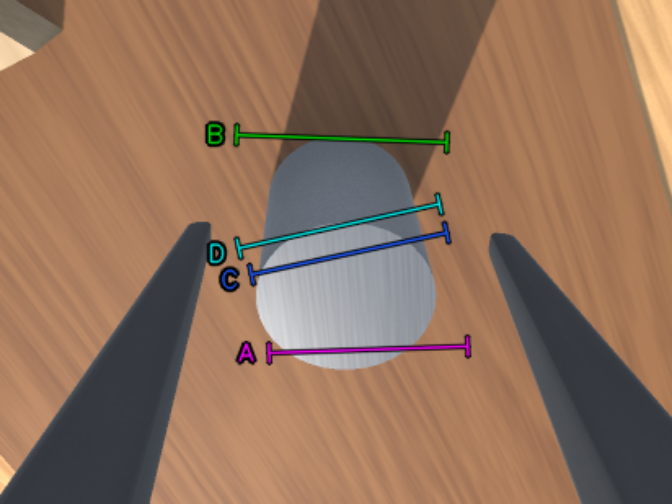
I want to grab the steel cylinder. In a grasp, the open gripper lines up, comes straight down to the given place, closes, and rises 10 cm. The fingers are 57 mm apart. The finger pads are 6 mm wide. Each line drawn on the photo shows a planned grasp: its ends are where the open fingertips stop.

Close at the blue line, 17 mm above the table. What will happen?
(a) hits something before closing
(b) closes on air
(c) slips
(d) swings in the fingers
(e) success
e
